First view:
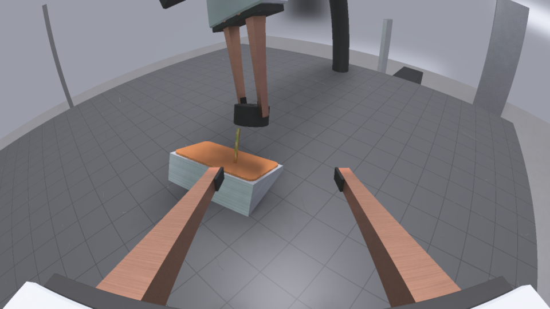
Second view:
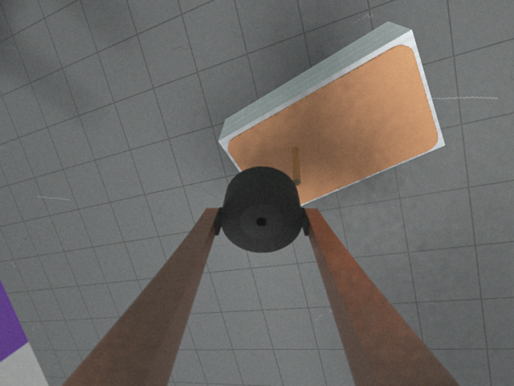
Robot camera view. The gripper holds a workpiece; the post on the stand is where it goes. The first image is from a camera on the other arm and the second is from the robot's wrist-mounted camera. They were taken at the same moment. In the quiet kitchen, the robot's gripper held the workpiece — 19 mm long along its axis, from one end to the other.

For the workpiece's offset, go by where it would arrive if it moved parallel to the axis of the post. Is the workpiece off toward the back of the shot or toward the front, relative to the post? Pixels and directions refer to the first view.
Toward the front
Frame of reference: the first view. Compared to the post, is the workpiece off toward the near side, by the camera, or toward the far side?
Toward the near side, 12.9 mm.
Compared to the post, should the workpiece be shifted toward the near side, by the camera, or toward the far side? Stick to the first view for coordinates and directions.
Toward the far side, 12.9 mm.
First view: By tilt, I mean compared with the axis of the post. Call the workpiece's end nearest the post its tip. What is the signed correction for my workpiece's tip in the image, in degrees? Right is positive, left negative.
-4°
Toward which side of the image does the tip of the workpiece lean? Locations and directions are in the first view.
Right
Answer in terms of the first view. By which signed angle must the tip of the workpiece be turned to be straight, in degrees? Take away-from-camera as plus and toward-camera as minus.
+3°
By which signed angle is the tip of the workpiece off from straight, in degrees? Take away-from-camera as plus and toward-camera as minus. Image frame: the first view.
-3°
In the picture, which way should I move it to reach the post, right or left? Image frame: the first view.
left
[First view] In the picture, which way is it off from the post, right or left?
right
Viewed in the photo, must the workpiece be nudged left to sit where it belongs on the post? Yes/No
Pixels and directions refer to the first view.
Yes
